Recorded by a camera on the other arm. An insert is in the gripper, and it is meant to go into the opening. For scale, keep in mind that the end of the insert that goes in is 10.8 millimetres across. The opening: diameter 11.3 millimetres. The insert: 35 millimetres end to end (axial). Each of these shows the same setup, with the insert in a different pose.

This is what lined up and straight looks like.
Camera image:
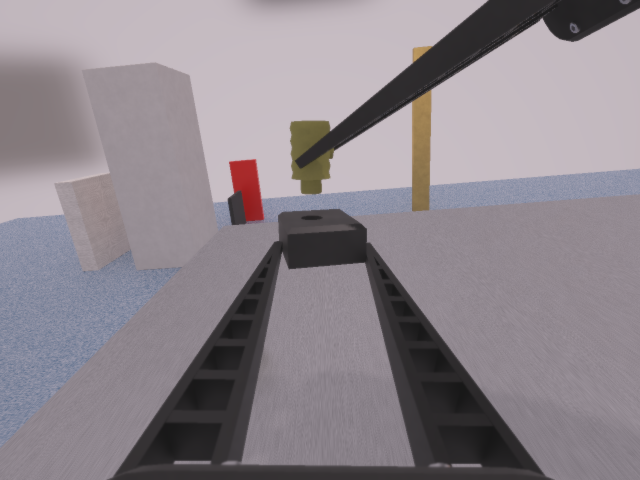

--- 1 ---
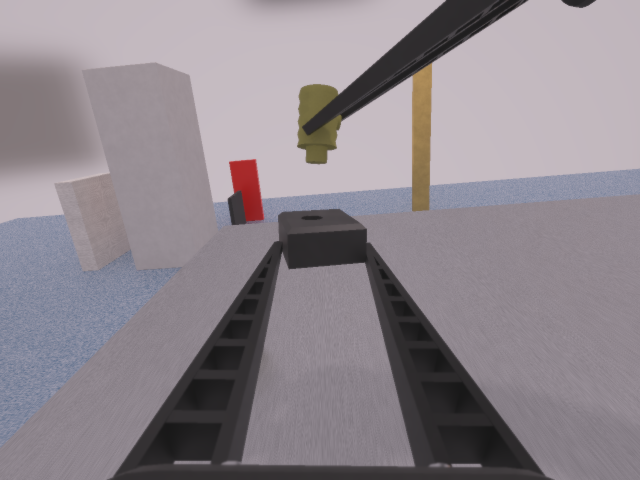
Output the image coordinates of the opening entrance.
(311, 217)

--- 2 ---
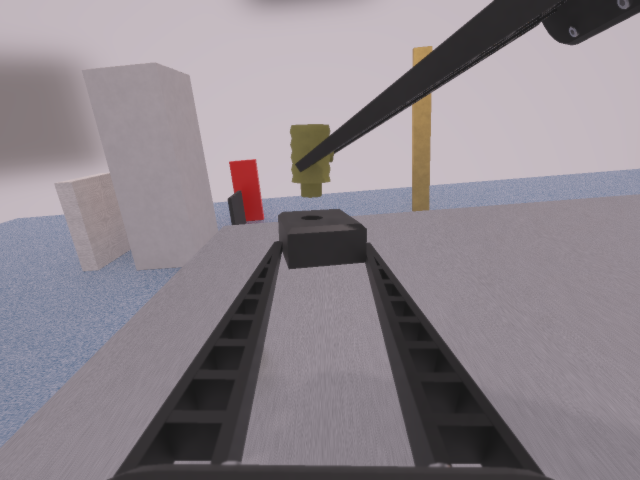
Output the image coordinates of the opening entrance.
(311, 217)

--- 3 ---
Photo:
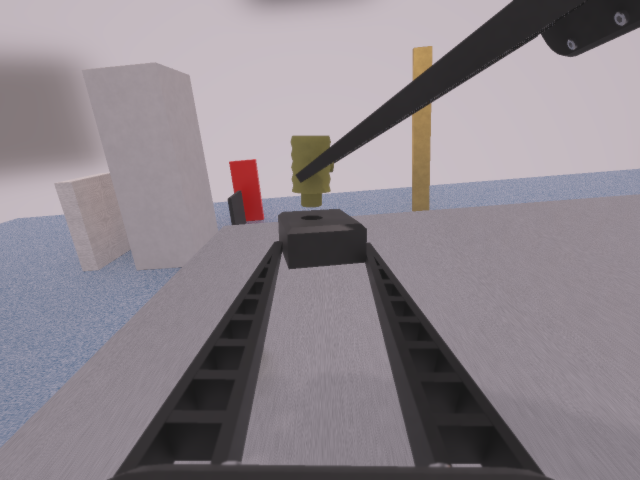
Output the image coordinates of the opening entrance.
(311, 217)

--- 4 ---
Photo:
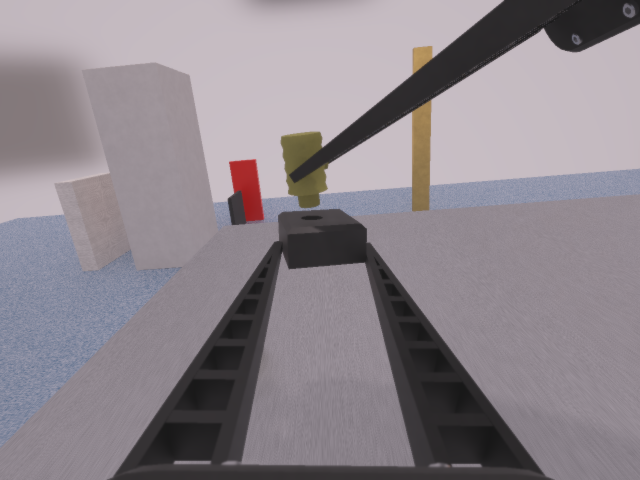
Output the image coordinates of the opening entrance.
(311, 217)

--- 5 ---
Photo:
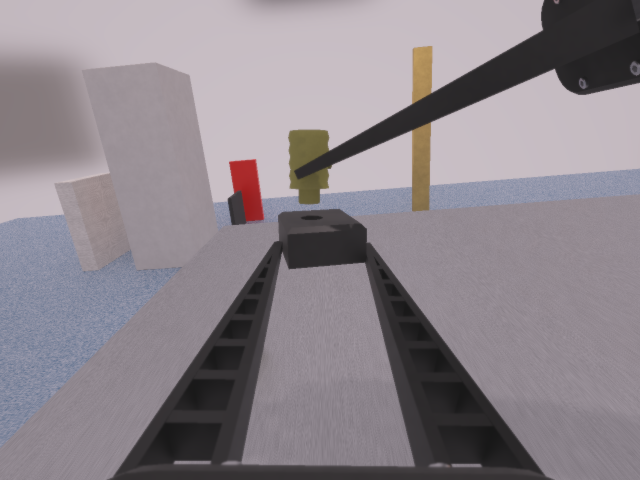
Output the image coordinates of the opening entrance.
(311, 217)

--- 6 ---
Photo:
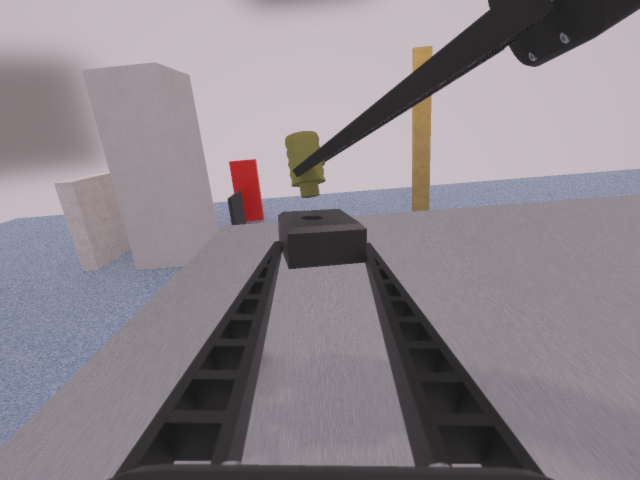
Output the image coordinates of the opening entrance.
(311, 217)

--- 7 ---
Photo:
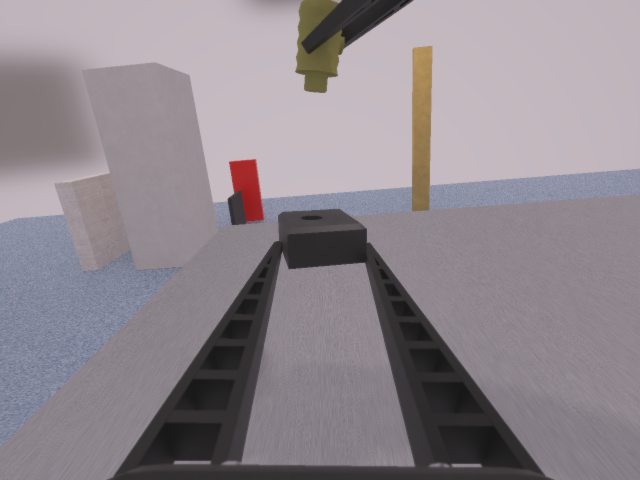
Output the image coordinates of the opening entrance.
(311, 217)
